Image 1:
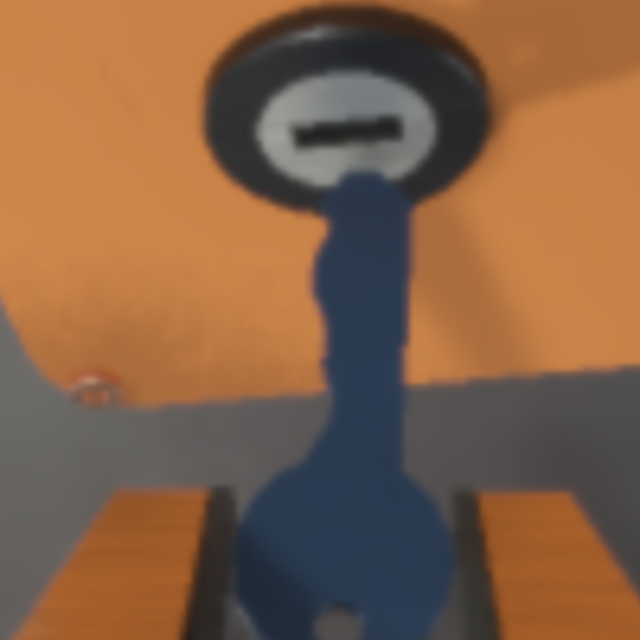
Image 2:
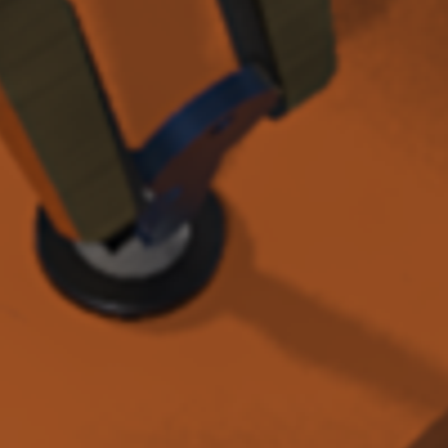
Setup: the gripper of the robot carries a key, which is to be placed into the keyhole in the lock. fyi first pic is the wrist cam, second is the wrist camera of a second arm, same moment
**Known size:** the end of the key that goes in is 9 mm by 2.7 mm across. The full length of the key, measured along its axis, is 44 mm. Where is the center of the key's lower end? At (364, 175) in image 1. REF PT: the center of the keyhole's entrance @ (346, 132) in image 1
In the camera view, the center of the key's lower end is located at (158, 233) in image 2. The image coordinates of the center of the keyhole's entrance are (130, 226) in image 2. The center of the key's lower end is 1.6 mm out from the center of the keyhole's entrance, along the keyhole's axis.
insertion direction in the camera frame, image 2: [0.05, 0.41, 0.91]
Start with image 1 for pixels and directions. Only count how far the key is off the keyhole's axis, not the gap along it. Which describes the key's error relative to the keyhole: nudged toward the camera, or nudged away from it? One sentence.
It's nudged away from the camera.
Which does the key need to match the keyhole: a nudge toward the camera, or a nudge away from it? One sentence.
It needs a nudge toward the camera.
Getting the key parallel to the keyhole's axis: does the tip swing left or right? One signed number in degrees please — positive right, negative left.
-4
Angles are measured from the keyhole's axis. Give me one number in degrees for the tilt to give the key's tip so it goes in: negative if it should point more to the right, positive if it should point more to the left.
+4°
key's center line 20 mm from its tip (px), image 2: (183, 178)
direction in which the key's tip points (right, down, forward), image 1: [0.05, -0.97, 0.25]
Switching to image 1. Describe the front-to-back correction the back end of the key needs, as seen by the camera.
Leaning toward the camera
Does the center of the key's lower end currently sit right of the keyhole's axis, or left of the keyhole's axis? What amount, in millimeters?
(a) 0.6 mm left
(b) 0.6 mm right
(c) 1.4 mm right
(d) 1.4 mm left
c
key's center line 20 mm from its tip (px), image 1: (352, 393)
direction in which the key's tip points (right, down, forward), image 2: [-0.03, 0.19, 0.98]
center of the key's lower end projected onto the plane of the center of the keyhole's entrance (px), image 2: (158, 240)
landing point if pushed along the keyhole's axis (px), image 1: (363, 161)
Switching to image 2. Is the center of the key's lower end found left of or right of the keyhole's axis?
right
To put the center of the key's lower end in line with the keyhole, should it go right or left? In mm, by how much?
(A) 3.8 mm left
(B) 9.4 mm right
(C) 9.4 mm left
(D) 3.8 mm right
A
